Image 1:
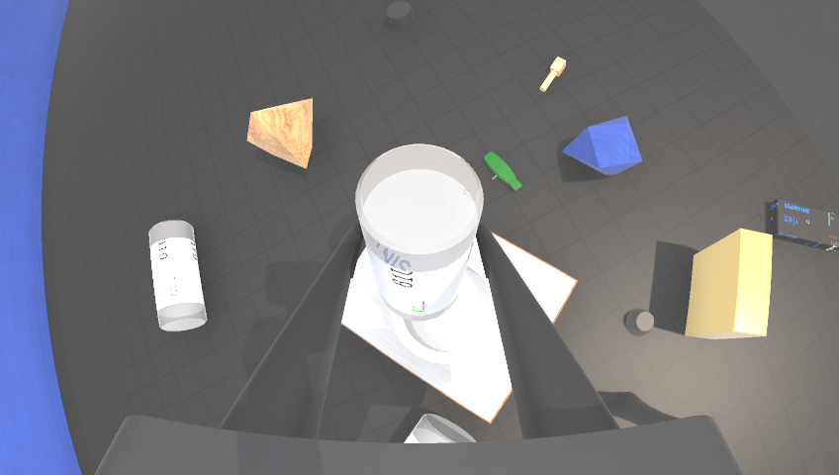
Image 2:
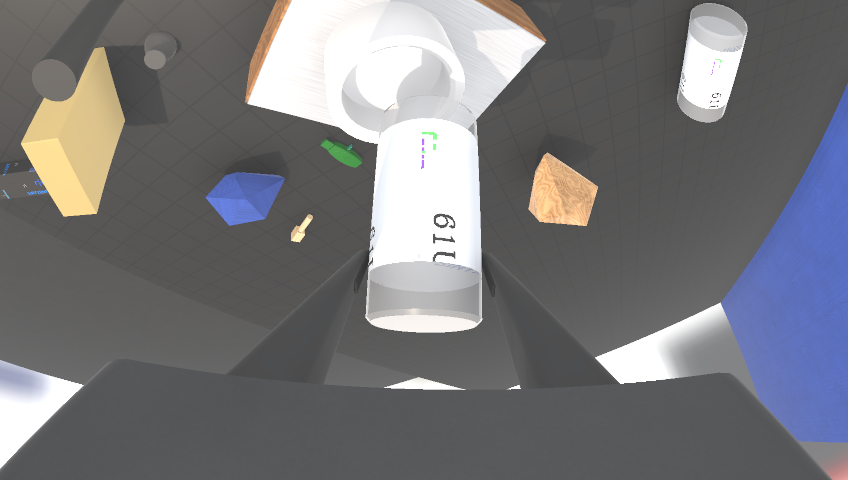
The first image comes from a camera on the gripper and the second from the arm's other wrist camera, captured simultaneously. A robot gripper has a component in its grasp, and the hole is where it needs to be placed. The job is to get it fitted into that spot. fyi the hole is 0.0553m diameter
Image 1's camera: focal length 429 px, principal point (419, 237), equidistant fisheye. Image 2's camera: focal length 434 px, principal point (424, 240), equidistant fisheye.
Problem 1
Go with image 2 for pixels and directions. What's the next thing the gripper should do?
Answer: Swing the component's back end 15.1 degrees right and 8.4 degrees towards the camera, pivoting on its leading end. Shift the component 10.8 mm left and 16.7 mm towards the camera. Then push it straight in.
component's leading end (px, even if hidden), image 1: (419, 281)
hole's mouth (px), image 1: (445, 306)
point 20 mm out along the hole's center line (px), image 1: (439, 303)
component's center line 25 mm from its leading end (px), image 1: (419, 266)
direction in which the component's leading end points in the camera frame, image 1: [0.00, 0.42, 0.91]
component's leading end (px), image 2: (428, 122)
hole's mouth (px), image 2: (397, 95)
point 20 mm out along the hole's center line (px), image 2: (404, 121)
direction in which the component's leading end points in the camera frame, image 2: [0.02, -0.94, 0.35]
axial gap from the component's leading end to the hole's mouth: 8.2 mm
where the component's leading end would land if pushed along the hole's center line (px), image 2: (424, 112)
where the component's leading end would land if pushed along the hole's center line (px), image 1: (422, 283)
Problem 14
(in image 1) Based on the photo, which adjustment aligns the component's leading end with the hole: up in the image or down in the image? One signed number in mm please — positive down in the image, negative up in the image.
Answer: 14.1
